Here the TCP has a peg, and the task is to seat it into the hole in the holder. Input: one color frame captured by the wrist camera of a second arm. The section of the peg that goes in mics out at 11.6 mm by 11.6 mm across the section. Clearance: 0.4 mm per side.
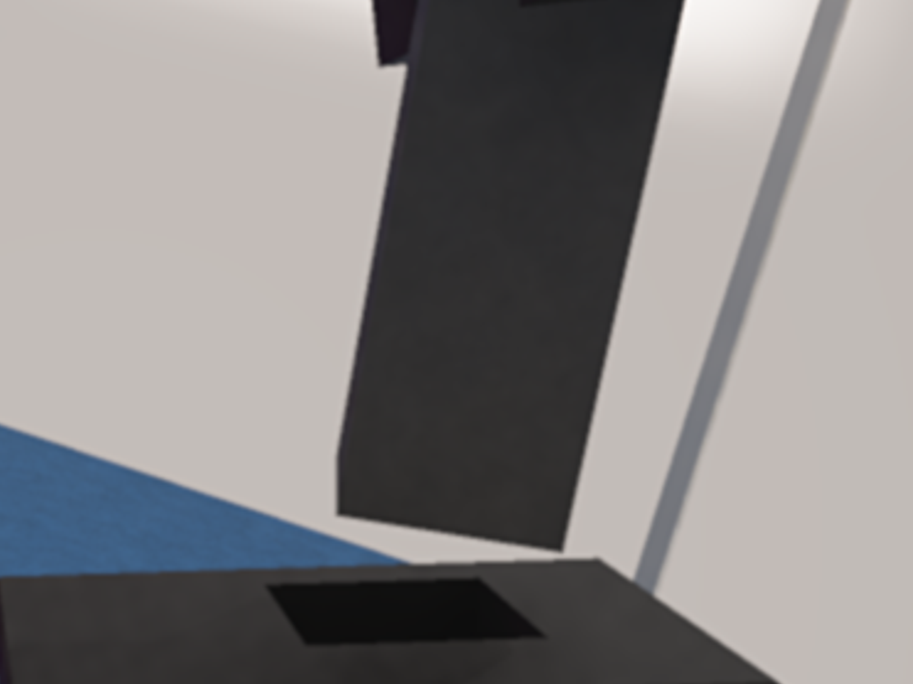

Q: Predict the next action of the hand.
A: Swing the peg's rear end 9° left and 4° away from the camera, pivoting on its leading end. Roll it 12° counterclockwise, as seen from its rear end. Move the peg 2 mm left and 2 mm towards the camera. Then slide it straight in.

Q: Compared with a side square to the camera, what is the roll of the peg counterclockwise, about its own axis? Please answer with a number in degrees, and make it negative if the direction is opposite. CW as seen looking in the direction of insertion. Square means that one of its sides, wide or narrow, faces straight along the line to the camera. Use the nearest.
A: 6

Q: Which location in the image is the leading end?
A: [442, 502]

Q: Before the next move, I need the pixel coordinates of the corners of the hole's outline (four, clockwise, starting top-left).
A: [263, 584], [479, 577], [548, 638], [305, 646]

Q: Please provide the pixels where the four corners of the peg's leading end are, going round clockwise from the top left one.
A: [335, 458], [539, 491], [563, 553], [335, 516]

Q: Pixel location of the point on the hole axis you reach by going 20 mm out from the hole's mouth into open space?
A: [408, 234]

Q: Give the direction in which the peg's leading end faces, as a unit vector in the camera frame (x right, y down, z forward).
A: [-0.13, 0.94, 0.31]

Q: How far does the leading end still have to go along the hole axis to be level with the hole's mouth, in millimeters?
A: 6 mm

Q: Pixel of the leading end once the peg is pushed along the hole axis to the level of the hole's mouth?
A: [439, 603]

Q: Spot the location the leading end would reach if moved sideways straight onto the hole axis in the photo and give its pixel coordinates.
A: [400, 508]
